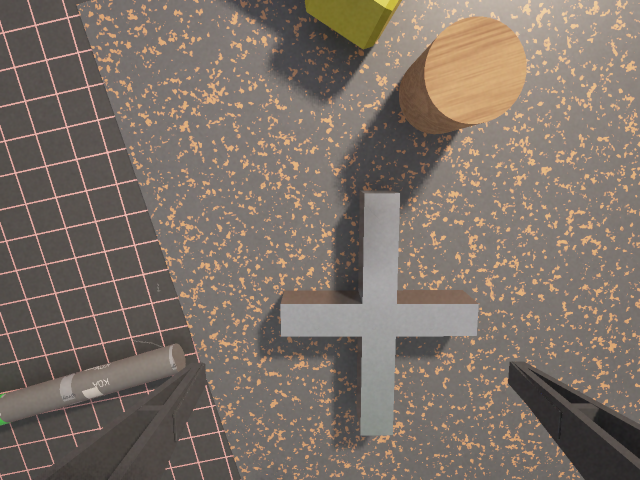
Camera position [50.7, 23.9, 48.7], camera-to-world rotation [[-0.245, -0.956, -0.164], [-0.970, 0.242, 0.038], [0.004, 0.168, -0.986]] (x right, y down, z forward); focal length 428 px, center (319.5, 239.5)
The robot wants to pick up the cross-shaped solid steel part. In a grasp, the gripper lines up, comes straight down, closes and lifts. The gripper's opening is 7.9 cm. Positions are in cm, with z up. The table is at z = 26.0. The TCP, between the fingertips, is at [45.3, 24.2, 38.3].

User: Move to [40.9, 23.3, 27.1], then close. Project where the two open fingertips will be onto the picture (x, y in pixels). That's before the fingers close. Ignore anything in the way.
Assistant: [301, 344] and [448, 343]

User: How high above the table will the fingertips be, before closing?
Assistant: 1.1 cm

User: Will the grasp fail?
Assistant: No

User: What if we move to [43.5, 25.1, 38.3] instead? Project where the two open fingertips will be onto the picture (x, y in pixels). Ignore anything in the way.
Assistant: [195, 442] and [489, 440]
